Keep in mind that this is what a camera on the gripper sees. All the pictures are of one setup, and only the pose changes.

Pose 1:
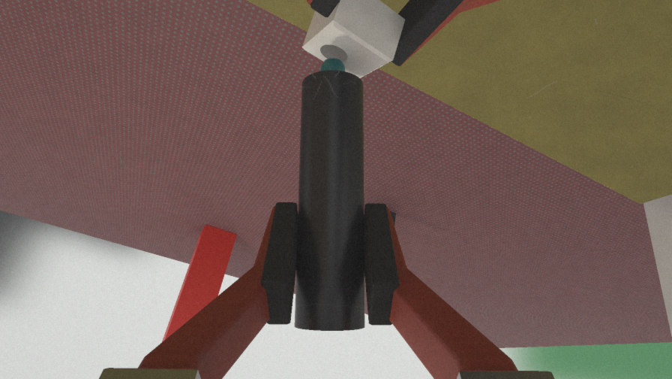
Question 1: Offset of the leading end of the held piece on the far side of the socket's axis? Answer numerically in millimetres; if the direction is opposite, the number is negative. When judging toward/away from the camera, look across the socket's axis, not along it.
+4.1
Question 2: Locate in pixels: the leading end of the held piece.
(332, 63)
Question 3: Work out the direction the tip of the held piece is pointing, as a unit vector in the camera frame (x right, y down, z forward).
[0.01, -0.98, 0.22]

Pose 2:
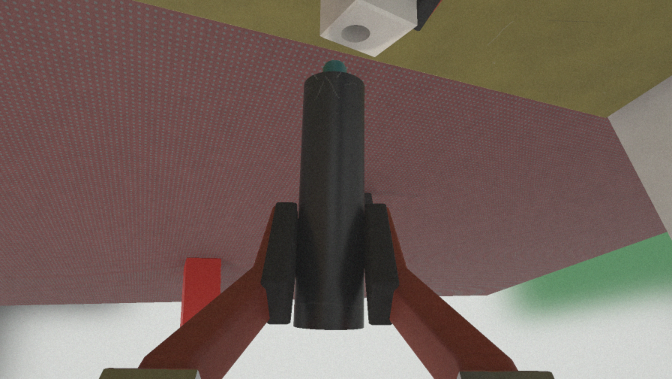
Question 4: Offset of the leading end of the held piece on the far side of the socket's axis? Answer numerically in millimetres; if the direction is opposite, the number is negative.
+8.4
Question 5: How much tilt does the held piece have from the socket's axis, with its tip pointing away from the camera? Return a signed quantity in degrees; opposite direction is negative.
+1
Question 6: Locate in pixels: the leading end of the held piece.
(334, 65)
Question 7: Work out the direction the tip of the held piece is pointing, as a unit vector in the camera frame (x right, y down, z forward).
[0.02, -0.97, 0.24]

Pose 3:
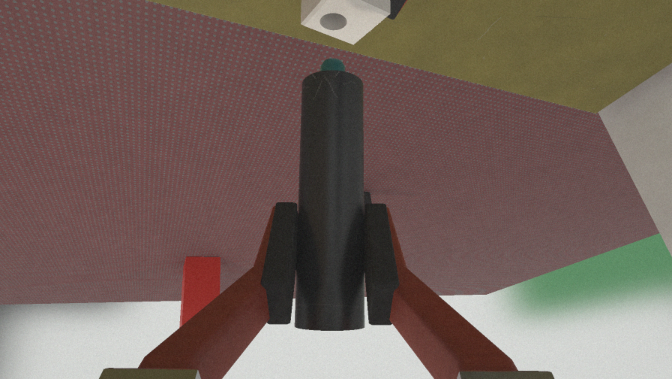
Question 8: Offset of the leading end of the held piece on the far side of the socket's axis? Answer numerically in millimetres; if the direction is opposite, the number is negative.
0.0
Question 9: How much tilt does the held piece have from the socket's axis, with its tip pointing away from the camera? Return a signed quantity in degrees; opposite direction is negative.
0
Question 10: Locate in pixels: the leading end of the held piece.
(332, 63)
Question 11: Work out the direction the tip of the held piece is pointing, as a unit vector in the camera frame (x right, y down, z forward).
[0.01, -0.98, 0.22]

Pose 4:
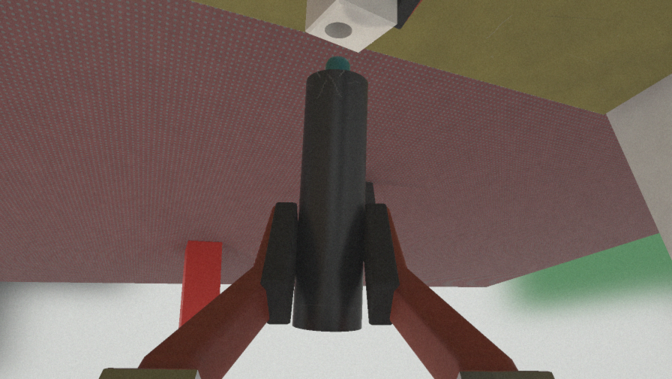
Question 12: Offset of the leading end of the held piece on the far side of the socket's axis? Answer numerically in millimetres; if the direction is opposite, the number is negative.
-0.2
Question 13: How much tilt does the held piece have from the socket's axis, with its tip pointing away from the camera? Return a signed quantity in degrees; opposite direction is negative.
0
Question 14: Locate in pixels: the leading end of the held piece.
(338, 61)
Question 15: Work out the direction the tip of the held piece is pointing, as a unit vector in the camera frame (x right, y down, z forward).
[0.04, -0.98, 0.19]

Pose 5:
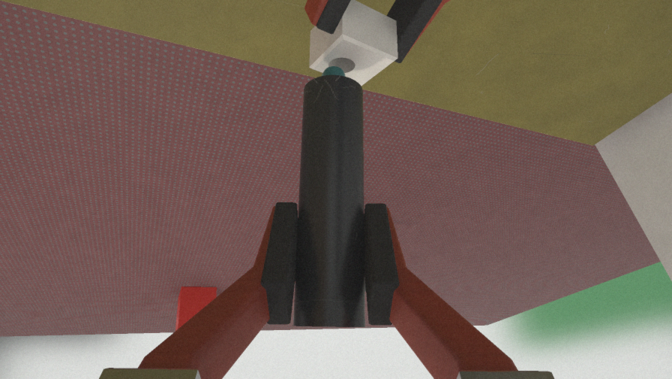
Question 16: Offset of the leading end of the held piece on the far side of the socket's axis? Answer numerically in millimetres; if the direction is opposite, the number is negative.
+0.1
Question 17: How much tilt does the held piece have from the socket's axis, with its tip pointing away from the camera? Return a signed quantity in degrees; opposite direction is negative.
+2
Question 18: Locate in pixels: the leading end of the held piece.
(333, 72)
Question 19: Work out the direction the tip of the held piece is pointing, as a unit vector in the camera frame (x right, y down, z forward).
[0.01, -0.95, 0.32]

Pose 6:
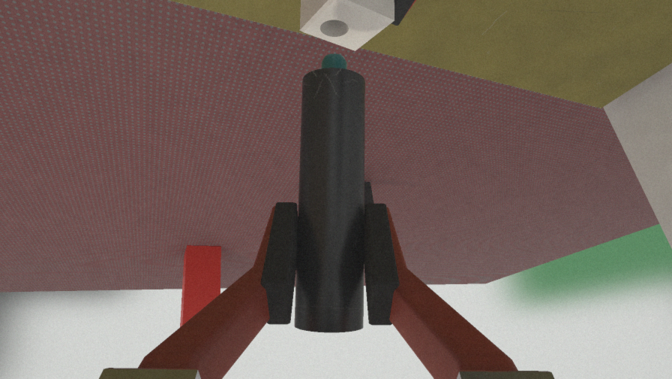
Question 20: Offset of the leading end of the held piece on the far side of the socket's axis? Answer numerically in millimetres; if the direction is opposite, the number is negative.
+1.9
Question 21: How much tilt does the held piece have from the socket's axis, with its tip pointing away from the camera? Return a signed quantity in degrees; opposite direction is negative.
-2
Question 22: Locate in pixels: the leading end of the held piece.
(334, 58)
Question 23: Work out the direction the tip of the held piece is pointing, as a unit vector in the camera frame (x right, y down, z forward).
[0.02, -0.99, 0.16]

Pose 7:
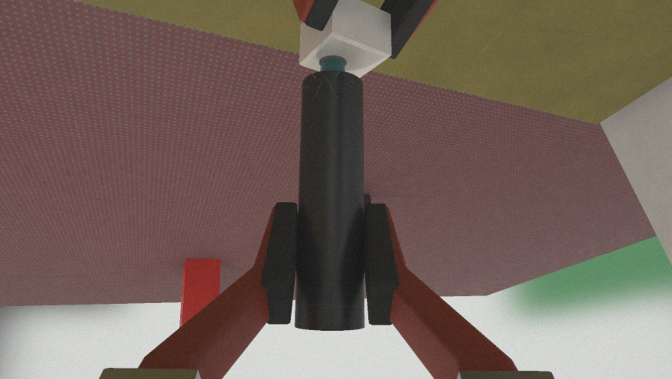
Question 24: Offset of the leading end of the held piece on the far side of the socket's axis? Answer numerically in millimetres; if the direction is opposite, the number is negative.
+0.2
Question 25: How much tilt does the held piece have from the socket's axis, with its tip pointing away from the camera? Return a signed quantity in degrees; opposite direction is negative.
0
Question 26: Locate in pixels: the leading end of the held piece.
(332, 63)
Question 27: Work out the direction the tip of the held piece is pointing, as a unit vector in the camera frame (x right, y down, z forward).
[0.01, -0.98, 0.22]

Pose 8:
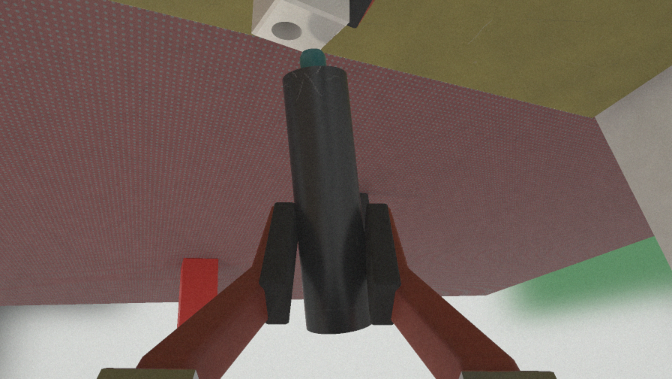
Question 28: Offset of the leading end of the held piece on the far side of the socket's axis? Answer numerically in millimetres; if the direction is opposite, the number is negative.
+2.7
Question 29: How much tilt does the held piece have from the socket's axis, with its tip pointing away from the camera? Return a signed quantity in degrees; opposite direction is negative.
-8
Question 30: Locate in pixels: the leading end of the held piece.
(312, 52)
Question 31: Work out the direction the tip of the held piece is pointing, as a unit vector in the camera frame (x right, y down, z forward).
[-0.10, -0.99, 0.06]
